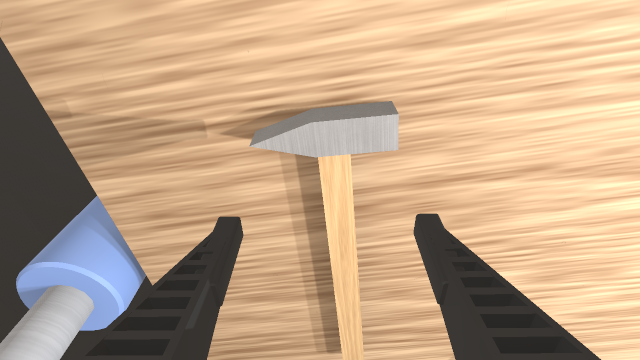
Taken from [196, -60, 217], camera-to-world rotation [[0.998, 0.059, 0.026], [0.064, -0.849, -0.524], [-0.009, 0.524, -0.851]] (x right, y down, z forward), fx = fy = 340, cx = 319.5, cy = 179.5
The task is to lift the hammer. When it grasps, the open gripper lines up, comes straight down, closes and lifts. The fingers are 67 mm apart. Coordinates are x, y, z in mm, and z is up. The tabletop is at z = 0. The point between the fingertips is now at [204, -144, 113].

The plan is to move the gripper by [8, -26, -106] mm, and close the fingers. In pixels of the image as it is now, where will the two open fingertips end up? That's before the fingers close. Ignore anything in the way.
[286, 158] and [383, 156]

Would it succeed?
Yes

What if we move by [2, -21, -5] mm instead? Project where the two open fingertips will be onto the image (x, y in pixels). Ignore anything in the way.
[252, 256] and [406, 254]

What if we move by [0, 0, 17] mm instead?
[232, 256] and [425, 254]

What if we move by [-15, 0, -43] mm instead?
[229, 169] and [364, 167]

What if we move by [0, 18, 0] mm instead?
[239, 187] and [424, 184]
